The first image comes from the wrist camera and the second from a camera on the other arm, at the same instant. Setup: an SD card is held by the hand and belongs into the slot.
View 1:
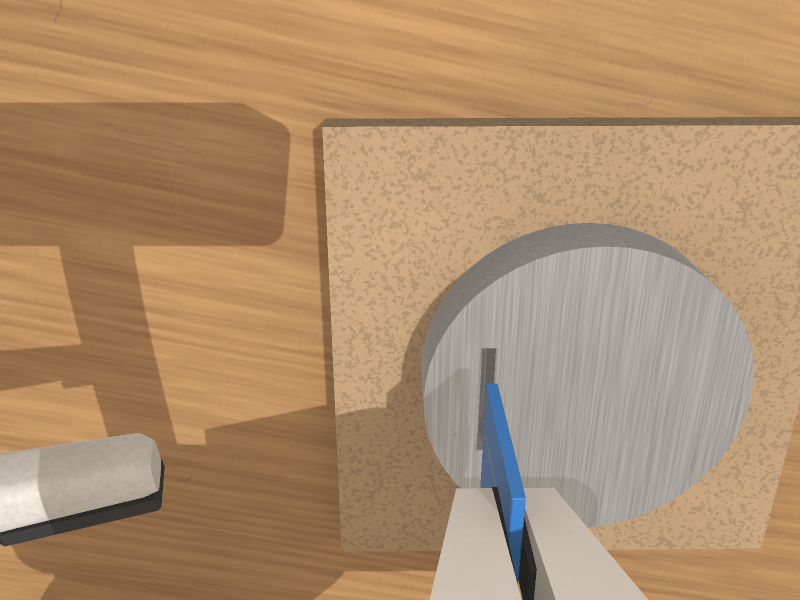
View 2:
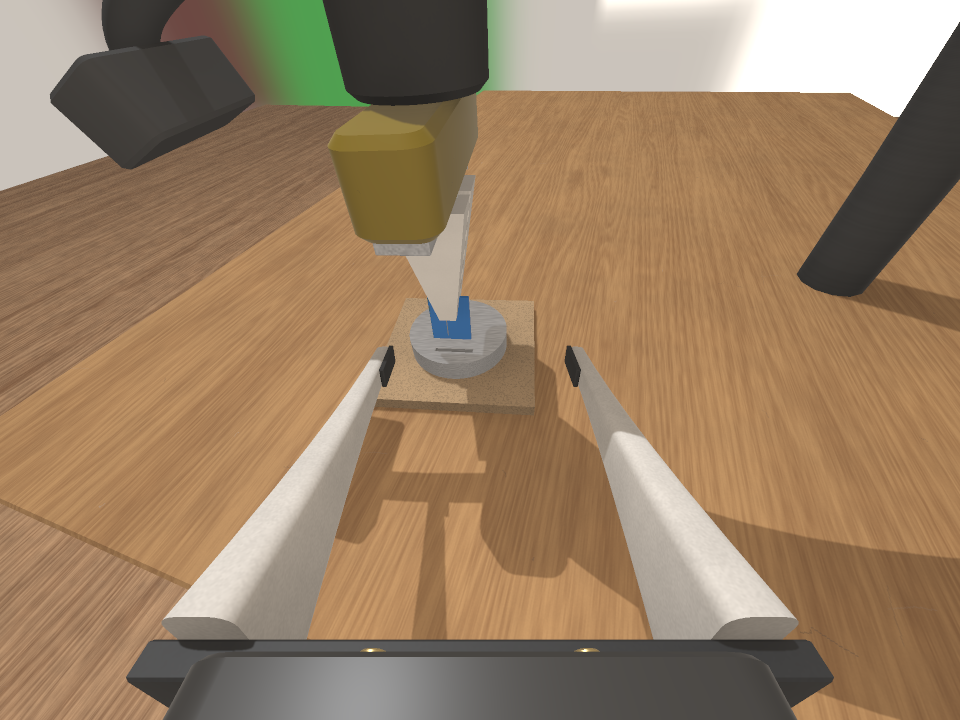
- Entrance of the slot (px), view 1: [486, 402]
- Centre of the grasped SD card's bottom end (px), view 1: [488, 436]
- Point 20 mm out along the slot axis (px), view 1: [499, 461]
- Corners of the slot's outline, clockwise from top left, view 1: [482, 349], [496, 349], [490, 451], [477, 451]
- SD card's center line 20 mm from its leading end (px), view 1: [502, 507]
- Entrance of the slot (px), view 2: [454, 349]
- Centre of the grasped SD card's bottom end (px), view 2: [452, 337]
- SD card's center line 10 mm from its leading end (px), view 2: [451, 325]
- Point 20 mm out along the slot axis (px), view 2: [450, 326]
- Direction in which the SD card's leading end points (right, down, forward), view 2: [0.03, 0.70, 0.72]
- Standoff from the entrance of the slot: 11.6 mm
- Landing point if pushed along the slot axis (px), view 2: [454, 350]
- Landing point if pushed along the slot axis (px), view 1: [481, 403]
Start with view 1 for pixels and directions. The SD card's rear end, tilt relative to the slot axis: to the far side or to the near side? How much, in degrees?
Far side, 1°
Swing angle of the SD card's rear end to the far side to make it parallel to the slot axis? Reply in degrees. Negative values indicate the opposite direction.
-1
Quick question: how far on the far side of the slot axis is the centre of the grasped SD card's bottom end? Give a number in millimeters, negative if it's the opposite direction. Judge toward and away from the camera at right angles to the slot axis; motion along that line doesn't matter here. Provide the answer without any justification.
0.1
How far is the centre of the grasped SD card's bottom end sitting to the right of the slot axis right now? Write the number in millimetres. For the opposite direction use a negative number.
-1.0
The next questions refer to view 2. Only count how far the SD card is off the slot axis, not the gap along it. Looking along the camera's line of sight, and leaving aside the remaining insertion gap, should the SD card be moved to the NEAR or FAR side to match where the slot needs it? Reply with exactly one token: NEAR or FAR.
FAR
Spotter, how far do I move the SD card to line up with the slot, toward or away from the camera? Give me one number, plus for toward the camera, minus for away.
-1.0 mm
